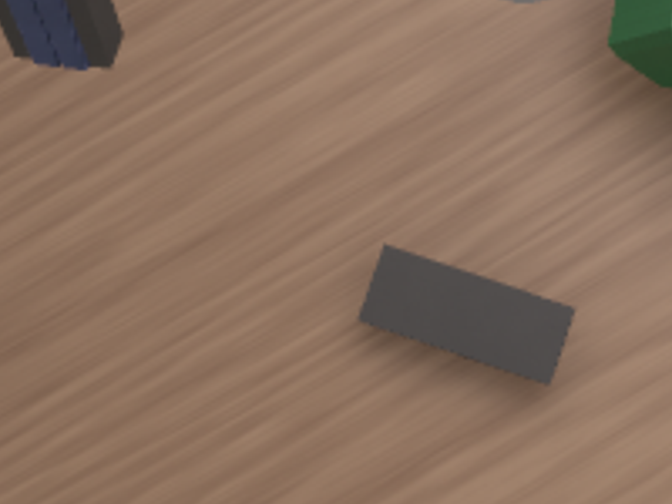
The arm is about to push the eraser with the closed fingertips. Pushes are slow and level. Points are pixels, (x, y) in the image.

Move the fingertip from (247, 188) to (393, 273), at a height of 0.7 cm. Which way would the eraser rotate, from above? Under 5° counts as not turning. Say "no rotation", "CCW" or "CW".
no rotation
